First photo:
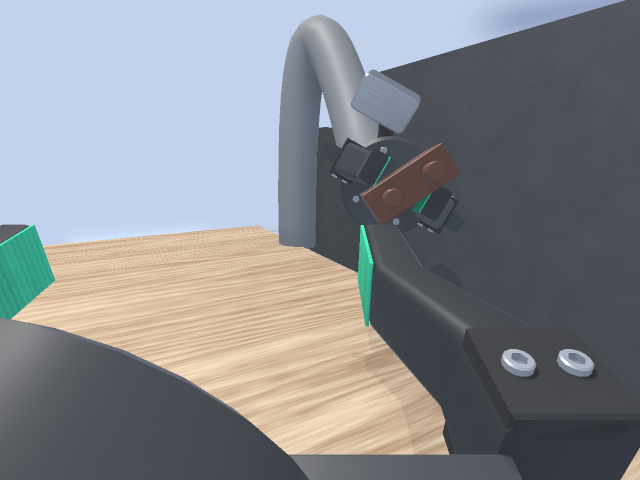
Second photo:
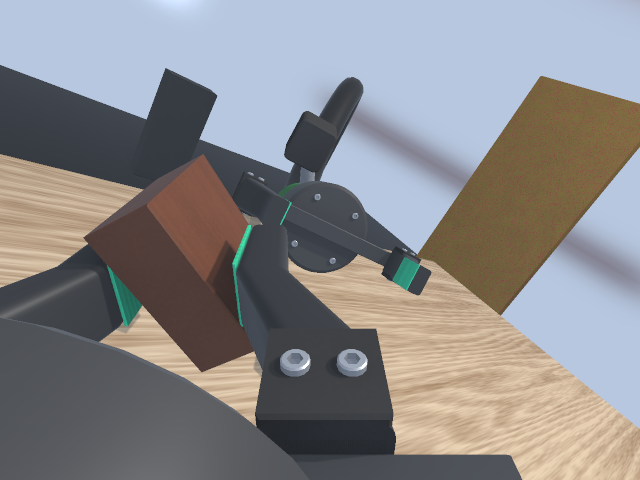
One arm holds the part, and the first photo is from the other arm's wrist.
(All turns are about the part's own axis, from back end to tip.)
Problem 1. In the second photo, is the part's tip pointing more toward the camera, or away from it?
away
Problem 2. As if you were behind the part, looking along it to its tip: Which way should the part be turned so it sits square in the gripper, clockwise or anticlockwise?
clockwise
